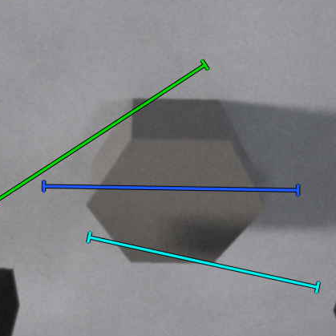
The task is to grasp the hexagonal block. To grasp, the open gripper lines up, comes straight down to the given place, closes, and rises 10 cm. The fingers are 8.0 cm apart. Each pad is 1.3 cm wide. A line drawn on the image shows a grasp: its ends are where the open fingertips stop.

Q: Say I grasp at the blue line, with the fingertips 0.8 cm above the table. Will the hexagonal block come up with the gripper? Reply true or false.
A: true
